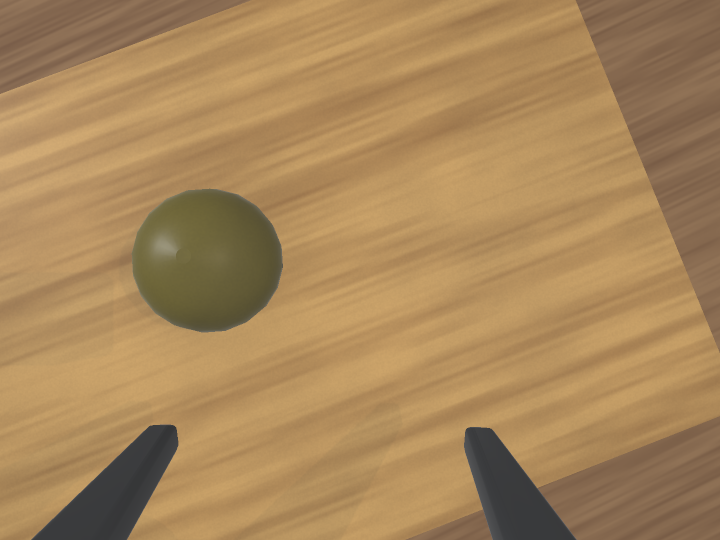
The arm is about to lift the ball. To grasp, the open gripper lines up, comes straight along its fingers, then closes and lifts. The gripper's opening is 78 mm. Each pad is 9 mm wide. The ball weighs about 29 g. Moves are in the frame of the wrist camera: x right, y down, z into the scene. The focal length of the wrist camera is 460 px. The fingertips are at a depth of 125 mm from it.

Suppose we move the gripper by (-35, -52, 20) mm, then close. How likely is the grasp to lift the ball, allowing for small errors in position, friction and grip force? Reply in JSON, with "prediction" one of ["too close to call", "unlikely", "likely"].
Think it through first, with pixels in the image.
Open fingertips: (91, 248) and (338, 250)
Their height above the table: 23 mm
Way in: clear.
The fingers overlap it by 23 mm from their tips.
Width at the pads: 44 mm
Once gripped, the pads press on it head-on.
Weight: about 29 g
Center of mass: (210, 260)
The pads can hold that.
Answer: {"prediction": "likely"}

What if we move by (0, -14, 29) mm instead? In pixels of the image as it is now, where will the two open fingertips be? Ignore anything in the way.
(212, 362) and (444, 363)
